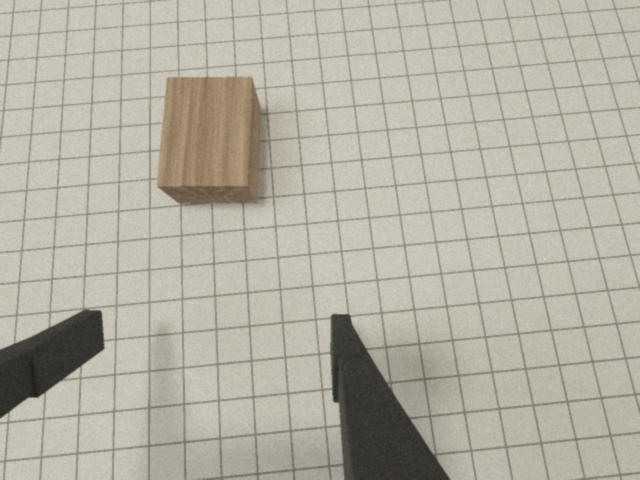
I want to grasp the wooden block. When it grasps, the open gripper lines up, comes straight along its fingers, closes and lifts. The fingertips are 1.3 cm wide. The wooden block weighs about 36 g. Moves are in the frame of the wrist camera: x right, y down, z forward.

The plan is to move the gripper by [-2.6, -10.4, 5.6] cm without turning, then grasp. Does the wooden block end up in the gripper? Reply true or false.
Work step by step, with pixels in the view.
Open fingertips: [119, 107] and [278, 109]
Their height above the table: 1.0 cm
Way in: clear.
The fingers overlap it by 1.9 cm from their tips.
Width at the pads: 4.2 cm
Once gripped, the pads press on it head-on.
Weight: about 36 g
Center of mass: [213, 142]
The pads can hold that.
Answer: true

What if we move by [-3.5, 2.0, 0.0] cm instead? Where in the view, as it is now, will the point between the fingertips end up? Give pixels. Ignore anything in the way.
[121, 385]

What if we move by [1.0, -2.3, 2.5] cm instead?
[256, 264]
